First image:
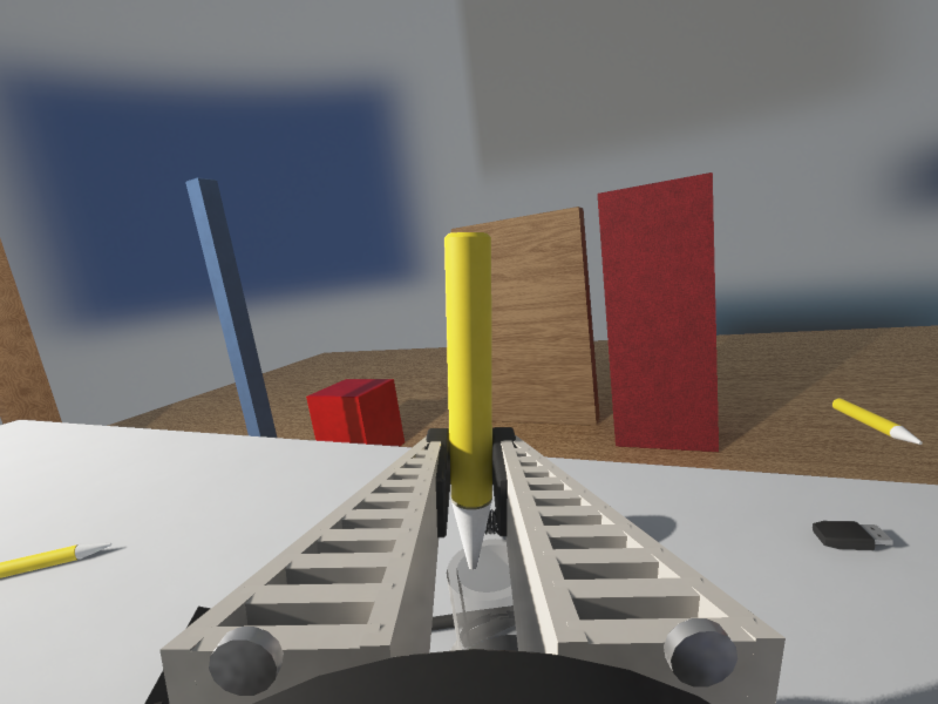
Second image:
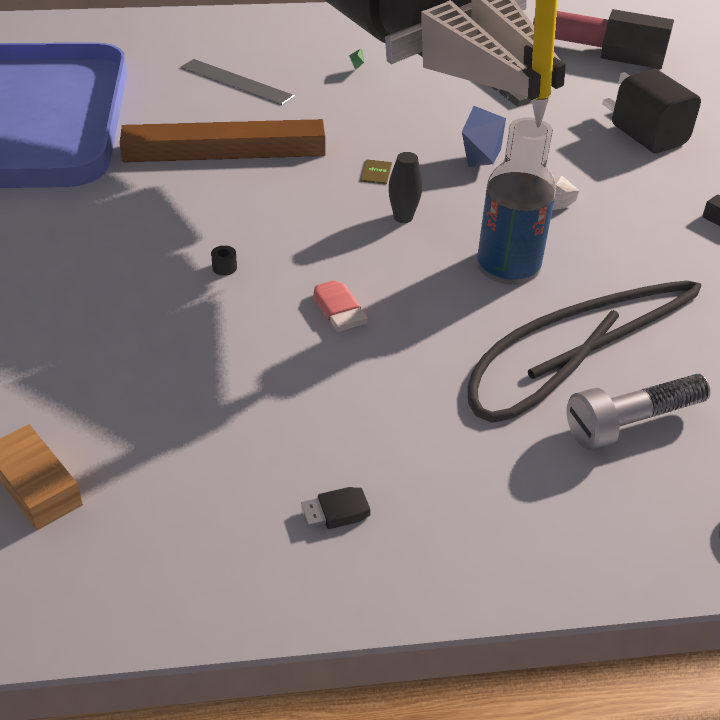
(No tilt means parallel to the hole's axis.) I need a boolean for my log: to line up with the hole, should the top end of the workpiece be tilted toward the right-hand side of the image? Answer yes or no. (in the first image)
no
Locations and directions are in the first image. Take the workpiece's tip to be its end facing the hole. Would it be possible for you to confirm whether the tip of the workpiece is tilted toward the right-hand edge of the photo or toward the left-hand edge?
It is tilted toward the left-hand edge.
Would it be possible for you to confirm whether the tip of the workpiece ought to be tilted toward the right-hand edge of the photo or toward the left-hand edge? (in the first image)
It ought to be tilted toward the right-hand edge.
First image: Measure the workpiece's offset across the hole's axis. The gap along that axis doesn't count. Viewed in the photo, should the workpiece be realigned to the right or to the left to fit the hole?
Right
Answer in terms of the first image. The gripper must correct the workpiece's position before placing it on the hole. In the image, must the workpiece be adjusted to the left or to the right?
To the right
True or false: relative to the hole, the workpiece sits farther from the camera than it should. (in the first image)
True
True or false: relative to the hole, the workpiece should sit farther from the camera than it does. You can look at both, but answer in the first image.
False
